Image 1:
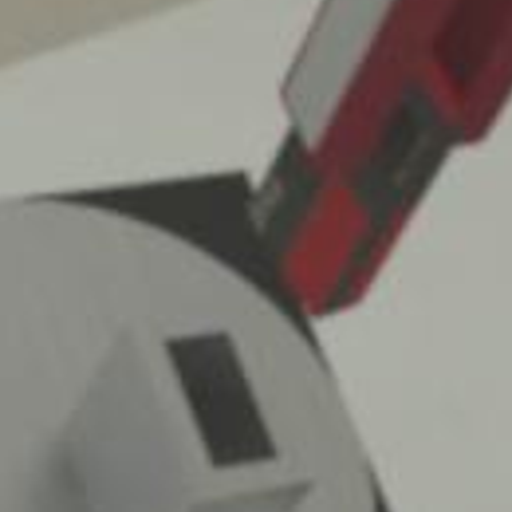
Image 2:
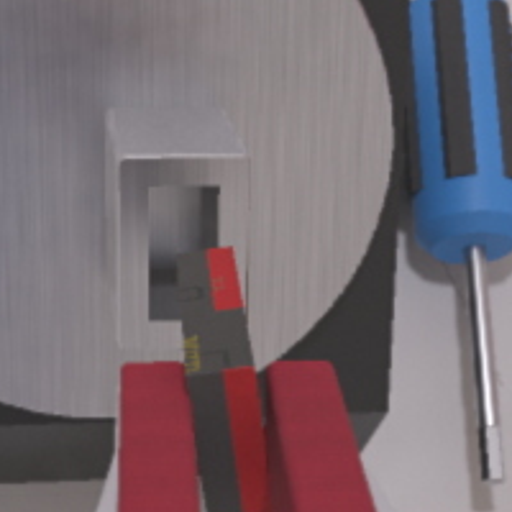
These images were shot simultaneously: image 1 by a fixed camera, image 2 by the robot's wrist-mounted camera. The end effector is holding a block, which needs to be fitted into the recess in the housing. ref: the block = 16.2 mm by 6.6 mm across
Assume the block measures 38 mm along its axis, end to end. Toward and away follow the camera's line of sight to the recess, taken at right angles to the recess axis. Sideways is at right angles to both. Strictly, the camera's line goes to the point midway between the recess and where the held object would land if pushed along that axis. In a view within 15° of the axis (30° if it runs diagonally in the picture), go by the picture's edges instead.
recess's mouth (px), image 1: (220, 398)
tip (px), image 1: (303, 258)
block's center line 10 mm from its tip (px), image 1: (328, 211)
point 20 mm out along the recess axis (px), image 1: (276, 316)
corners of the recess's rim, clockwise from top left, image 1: (162, 340), (227, 330), (279, 458), (213, 470)
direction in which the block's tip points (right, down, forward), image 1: [-0.19, 0.52, 0.83]
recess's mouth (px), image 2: (183, 254)
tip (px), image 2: (213, 314)
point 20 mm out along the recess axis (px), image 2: (199, 304)
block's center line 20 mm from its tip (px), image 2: (221, 377)
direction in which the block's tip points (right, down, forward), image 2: [-0.07, -0.33, 0.94]
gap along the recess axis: 30 mm
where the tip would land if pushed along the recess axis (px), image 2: (187, 239)
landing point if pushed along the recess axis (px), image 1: (218, 384)
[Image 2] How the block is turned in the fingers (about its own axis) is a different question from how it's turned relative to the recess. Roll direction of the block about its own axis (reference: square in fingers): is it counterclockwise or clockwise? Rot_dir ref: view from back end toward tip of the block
counterclockwise
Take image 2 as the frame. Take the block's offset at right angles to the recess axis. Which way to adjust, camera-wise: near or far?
Far.
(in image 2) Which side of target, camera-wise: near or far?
Near.
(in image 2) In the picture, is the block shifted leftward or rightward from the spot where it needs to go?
It's shifted rightward.
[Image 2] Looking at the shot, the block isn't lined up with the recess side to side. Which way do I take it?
Left
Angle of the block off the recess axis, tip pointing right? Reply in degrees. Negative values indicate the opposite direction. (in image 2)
4
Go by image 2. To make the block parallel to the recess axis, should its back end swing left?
no
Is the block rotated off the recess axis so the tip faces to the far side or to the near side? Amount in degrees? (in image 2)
2° to the far side
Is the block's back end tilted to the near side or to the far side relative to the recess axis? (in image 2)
near side
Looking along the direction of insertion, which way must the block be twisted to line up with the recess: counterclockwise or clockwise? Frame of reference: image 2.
clockwise
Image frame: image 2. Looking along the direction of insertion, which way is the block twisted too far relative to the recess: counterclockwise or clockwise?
counterclockwise
